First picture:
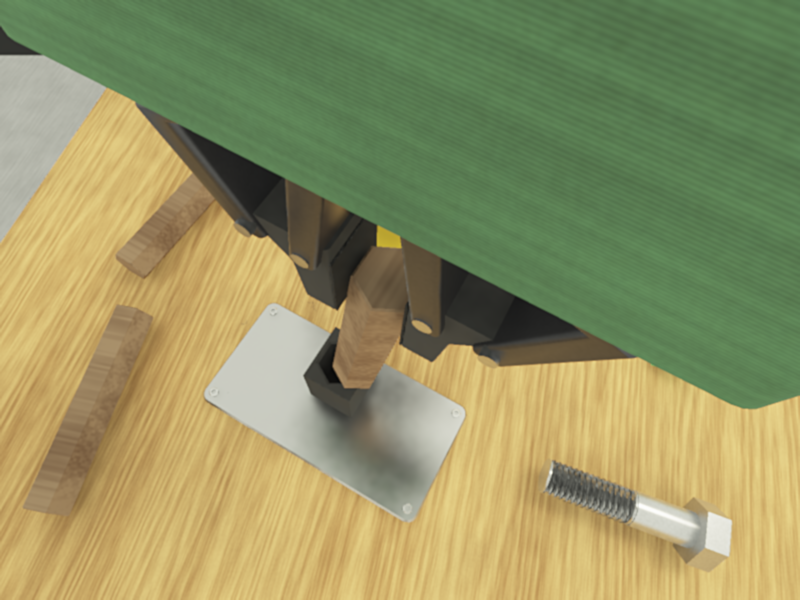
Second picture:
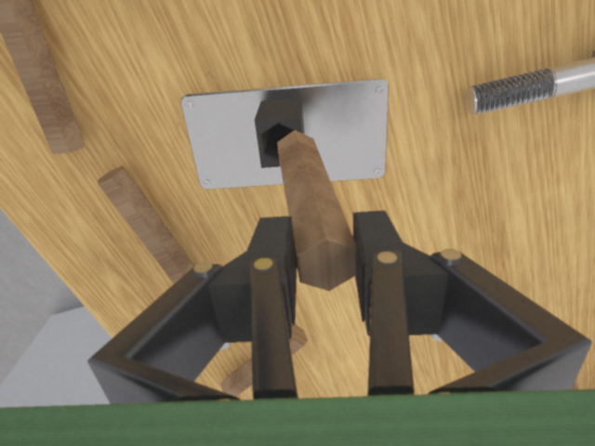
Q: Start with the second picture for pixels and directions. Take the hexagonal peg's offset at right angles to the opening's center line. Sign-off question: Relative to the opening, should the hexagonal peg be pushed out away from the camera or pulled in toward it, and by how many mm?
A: Out away from the camera, 1.0 mm
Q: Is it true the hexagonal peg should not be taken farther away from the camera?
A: No
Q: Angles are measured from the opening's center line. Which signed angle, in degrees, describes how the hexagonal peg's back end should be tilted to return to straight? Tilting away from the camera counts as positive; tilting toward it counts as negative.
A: +2°
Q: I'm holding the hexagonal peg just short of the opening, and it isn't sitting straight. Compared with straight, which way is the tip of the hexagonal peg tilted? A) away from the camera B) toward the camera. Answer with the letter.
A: A
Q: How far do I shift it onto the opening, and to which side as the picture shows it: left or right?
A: 8.3 mm to the left
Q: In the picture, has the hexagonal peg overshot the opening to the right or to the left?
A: It has overshot to the right.
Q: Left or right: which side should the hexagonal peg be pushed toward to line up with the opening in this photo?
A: left
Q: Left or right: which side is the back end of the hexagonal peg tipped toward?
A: Right
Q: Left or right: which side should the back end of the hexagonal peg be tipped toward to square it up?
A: Left
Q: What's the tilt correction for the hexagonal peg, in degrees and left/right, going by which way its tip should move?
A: 7° right
